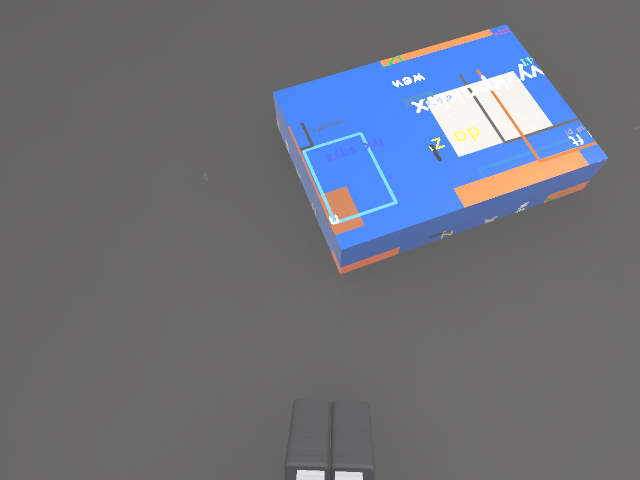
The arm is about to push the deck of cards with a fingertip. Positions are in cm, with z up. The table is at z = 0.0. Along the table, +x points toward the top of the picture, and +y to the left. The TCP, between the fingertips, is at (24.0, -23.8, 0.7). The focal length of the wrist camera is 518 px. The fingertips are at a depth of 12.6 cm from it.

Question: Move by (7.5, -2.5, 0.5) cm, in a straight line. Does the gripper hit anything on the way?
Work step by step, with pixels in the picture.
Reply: Path of the gripper's tip: (330, 430) to (410, 163)
Height above the table: 0.7 cm to 1.3 cm
After 4.2 cm, a finger hits the deck of cards at (347, 246).
Answer: Yes.

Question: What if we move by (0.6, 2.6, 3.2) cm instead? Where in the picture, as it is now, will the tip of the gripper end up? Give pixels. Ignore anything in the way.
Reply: (193, 380)
